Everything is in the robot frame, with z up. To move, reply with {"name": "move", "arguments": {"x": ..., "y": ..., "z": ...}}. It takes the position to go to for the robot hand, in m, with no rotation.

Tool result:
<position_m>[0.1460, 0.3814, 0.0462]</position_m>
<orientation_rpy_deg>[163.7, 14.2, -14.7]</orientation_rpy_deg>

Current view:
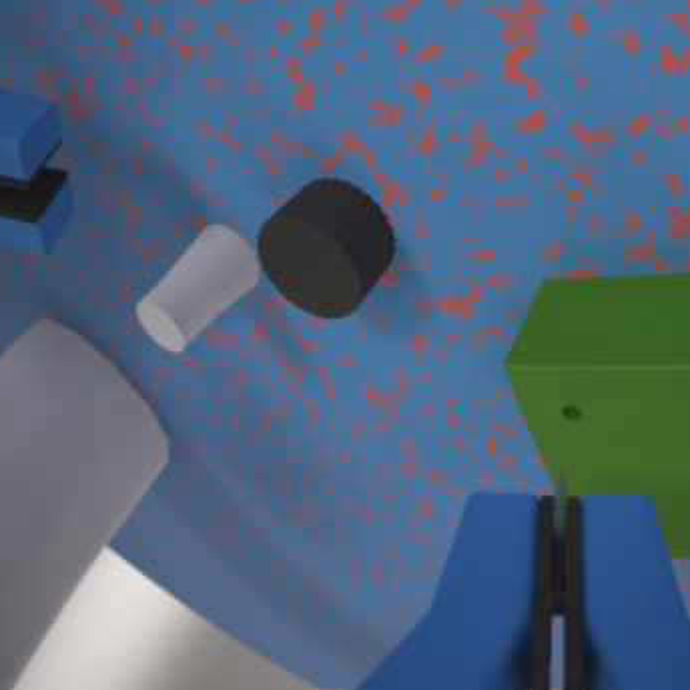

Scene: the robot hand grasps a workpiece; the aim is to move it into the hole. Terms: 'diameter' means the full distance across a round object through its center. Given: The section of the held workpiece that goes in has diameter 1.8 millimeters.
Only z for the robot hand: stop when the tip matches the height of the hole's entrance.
{"name": "move", "arguments": {"x": 0.1460, "y": 0.3814, "z": 0.0352}}
